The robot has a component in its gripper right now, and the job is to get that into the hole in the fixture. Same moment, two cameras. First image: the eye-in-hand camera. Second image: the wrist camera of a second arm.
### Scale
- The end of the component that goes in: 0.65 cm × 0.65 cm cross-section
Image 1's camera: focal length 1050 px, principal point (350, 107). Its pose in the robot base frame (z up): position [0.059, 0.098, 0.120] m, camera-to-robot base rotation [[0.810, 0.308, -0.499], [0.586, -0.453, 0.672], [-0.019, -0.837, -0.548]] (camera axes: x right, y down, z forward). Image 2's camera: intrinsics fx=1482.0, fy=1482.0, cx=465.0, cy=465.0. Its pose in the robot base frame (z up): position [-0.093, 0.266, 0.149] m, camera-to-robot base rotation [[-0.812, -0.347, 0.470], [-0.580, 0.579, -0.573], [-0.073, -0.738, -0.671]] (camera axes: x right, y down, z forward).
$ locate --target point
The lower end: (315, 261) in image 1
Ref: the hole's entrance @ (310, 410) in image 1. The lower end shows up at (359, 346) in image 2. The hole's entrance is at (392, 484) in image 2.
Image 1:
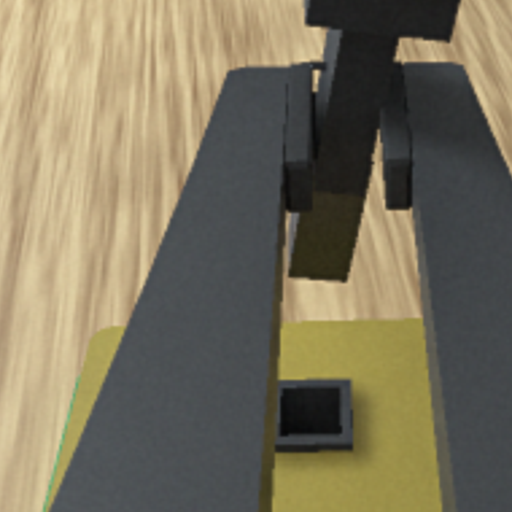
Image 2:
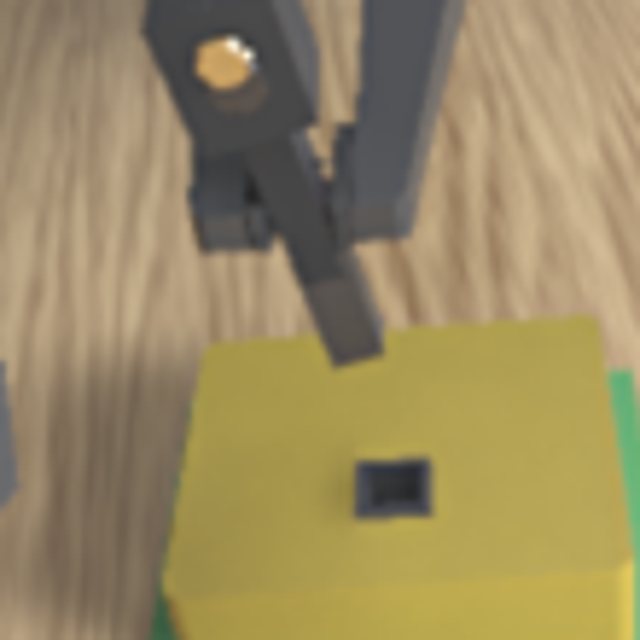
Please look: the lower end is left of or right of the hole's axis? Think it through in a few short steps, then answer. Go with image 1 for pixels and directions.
Lower end at (315, 261), hole at (310, 410)
Gap along the axis ≈ 23.1 mm
Pushed straight in, it lands at (323, 405)
Its miss has a component of 12.6 px right
Scale that way ≈ 8.28 px/mm
Offset = 12.6 / 8.28 = 1.5 mm
So: right

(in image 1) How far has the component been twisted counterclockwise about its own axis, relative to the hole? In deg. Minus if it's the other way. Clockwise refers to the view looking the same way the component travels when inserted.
3

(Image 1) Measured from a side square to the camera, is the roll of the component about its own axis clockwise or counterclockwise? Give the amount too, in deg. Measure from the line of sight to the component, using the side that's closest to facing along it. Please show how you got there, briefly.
Across its lower end, its midline runs from (286, 258) to (345, 263)
Square to the camera, that would run from (286, 255) to (345, 266)
So it's rolled about 10° counterclockwise
So: counterclockwise, 10°

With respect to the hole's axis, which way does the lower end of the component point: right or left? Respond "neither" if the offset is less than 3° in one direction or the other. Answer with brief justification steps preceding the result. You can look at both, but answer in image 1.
Lower end at (315, 261)
30 mm back along its center line: (364, 20)
If it were straight, that would be at (303, 18)
The difference has a component of 60.1 px right
At about 10.65 px/mm, that's 60.1 / 10.65 = 5.6 mm
Its rear end leans asin(5.6 / 30) = 11° that way, so its lower end points left
So: left
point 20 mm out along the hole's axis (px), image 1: (303, 287)
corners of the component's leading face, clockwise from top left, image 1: (286, 239), (343, 244), (347, 283), (287, 278)
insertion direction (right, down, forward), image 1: [0.02, 0.84, 0.55]
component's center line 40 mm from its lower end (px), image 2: (236, 43)
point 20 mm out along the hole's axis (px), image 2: (375, 362)
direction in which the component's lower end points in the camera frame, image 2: [0.26, 0.71, 0.66]
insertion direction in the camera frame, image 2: [0.07, 0.74, 0.67]
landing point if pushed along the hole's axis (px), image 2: (381, 489)
